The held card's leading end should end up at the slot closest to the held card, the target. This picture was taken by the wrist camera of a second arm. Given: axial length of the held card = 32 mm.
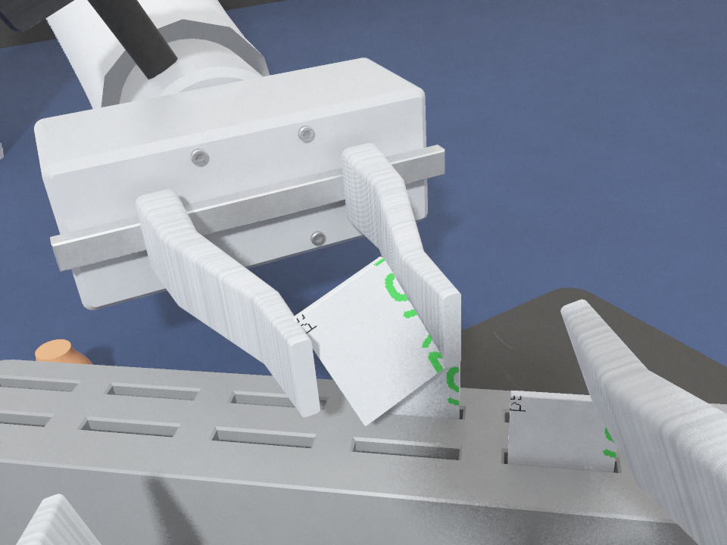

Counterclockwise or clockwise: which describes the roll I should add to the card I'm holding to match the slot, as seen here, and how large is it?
Clockwise, 34°.
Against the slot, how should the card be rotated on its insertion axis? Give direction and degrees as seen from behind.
Clockwise 34°
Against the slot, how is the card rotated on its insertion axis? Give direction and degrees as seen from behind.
Anticlockwise 34°
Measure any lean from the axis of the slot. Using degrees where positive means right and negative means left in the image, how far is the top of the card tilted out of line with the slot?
-26°
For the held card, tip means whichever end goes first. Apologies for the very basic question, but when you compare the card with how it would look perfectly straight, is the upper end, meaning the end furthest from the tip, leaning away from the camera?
Yes
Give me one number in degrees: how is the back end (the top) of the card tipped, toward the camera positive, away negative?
-5°
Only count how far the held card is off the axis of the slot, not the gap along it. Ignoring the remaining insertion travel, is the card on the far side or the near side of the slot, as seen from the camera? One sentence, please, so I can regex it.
It is on the far side.
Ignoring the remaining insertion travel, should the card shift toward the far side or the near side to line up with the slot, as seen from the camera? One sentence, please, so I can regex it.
It should shift toward the near side.
